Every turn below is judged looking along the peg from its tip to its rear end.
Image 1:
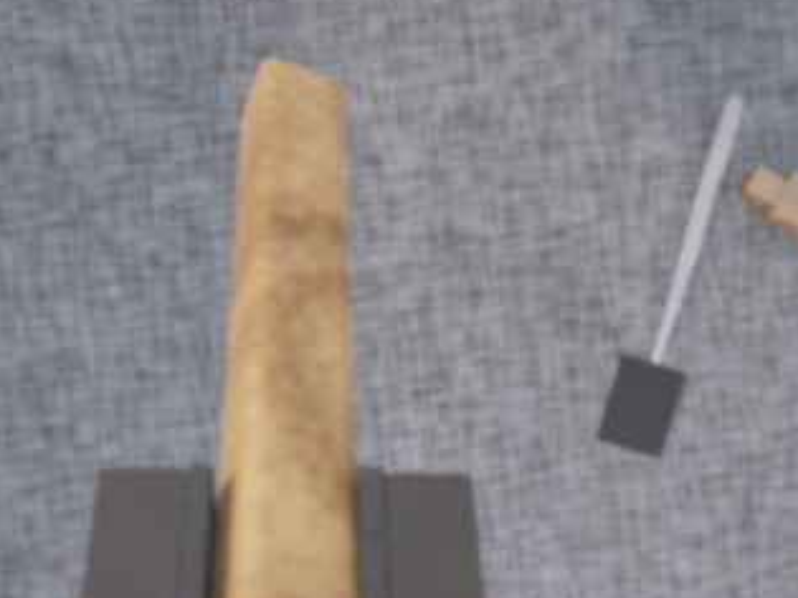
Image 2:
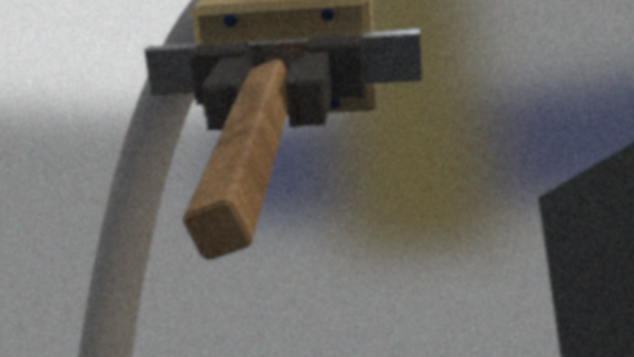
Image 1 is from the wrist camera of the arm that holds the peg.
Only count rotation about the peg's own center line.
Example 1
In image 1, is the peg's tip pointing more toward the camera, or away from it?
Away

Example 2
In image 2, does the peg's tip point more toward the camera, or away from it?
Toward

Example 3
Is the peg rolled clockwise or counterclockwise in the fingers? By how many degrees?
Counterclockwise, 18.9 deg

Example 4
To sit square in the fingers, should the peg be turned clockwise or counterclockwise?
Clockwise
